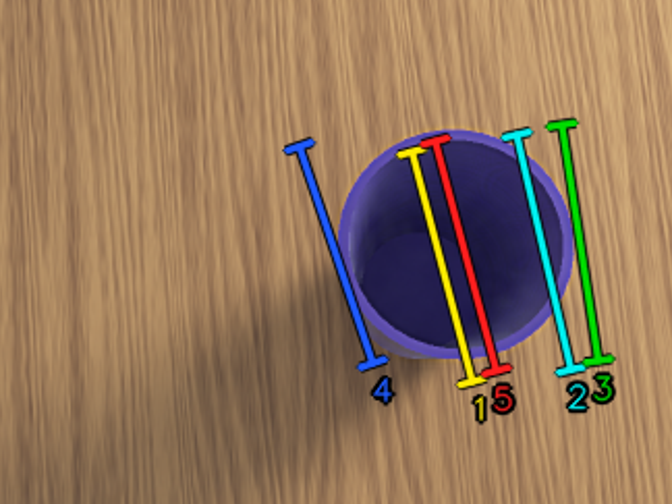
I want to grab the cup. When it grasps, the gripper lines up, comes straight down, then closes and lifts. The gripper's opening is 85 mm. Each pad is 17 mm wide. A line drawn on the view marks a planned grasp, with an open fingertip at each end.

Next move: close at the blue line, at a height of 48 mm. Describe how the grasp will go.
A finger hits the cup on the way in.
